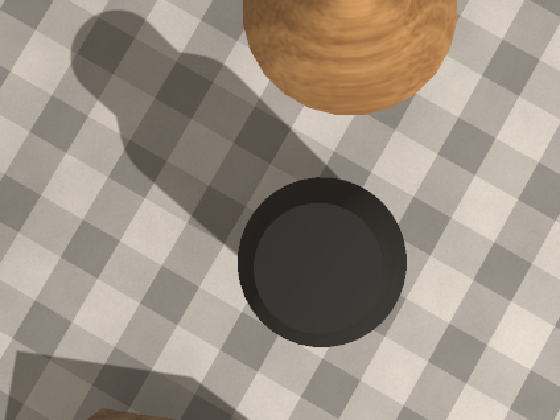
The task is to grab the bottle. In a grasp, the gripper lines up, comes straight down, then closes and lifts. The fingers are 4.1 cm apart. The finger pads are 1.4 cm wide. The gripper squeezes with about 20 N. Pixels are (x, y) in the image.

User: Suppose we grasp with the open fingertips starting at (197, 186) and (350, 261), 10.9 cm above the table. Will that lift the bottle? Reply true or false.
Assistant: false
